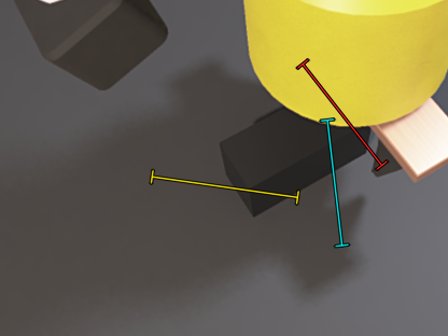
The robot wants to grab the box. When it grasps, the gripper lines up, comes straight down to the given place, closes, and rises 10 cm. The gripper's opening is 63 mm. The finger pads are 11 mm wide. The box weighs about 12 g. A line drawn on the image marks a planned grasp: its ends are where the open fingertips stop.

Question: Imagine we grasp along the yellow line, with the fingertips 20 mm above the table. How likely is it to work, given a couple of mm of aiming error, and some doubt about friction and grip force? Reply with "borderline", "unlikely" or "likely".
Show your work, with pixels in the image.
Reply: Open fingertips: (152, 176) and (297, 197)
Way in: clear.
The fingers overlap it by 10 mm from their tips.
They meet a corner or a slope.
That's too steep for friction to hold.
Answer: unlikely
